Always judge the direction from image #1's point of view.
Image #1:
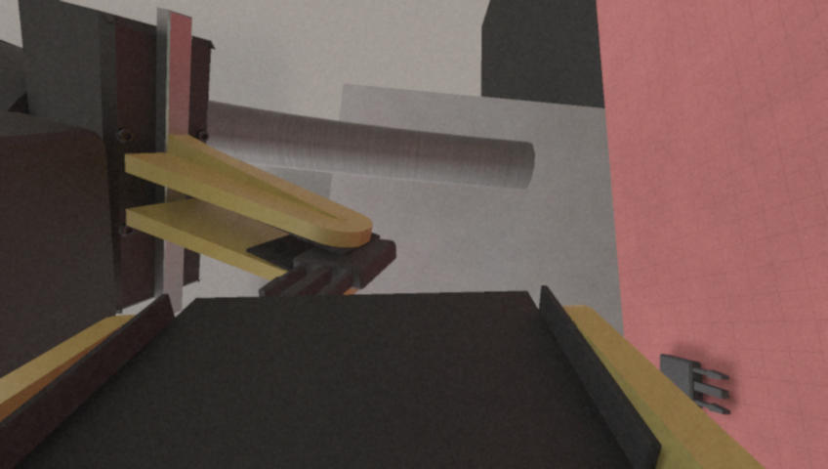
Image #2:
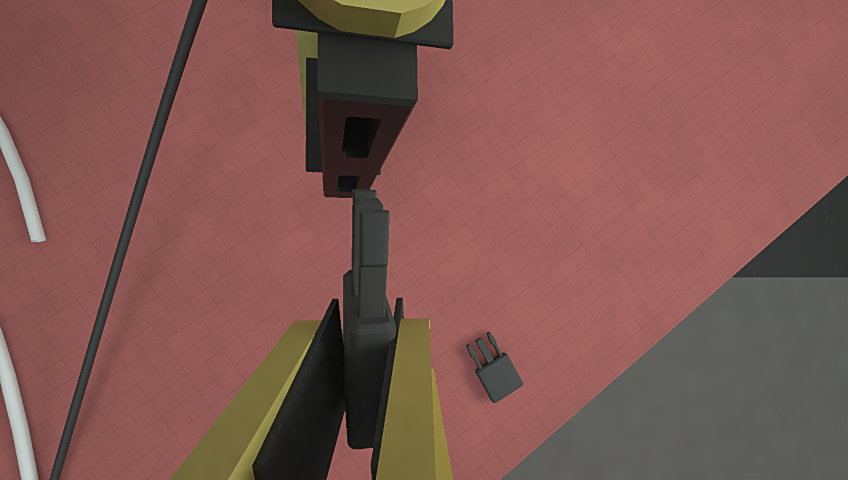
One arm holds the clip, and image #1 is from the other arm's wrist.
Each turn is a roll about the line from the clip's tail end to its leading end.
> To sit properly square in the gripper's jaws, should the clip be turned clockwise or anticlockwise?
Clockwise

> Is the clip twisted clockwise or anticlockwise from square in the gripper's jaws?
Anticlockwise
